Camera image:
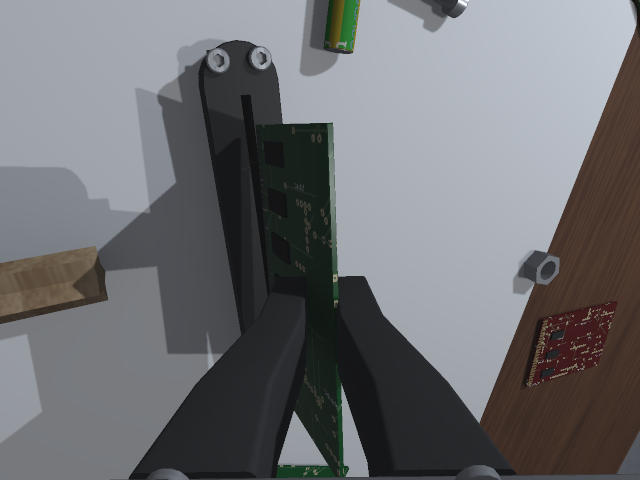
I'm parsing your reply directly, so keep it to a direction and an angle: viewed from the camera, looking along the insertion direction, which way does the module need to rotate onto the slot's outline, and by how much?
counterclockwise 4°
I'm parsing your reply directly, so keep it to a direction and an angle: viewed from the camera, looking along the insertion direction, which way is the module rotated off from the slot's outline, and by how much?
clockwise 4°
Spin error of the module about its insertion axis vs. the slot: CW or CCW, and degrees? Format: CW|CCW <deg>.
CW 4
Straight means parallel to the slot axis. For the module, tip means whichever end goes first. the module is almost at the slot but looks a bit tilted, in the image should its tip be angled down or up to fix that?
its tip should be angled up.
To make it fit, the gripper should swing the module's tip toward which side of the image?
Right
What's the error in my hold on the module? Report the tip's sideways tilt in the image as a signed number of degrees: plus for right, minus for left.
-4°
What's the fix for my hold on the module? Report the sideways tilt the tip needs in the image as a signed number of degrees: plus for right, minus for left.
4°
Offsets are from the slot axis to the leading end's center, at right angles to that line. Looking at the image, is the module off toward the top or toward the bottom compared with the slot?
It's off toward the bottom of the image.
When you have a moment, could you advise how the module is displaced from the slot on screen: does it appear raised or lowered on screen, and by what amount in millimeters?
Lowered, 7.9 mm
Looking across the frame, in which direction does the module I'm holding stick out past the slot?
To the left.
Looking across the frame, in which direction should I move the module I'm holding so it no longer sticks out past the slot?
To the right.
